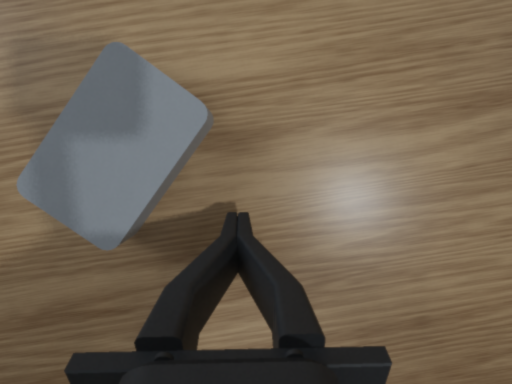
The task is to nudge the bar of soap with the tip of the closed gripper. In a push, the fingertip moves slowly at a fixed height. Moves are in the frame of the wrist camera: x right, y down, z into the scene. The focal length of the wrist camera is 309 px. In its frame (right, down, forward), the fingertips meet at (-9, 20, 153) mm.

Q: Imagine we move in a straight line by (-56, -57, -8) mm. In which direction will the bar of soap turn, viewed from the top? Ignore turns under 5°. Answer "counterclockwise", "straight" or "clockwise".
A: counterclockwise
